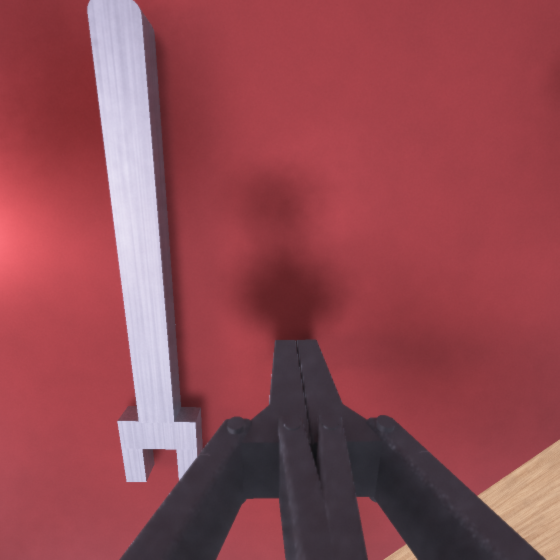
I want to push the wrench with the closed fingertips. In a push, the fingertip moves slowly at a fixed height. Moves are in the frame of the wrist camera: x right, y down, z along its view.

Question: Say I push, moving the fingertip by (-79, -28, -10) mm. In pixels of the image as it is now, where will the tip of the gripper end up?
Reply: (113, 300)

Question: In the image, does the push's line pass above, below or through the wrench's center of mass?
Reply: Through it

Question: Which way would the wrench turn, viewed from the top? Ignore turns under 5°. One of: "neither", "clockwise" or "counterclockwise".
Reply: neither

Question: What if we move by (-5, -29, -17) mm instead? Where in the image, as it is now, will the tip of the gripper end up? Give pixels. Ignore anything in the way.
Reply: (285, 298)

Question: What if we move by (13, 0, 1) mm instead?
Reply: (323, 358)
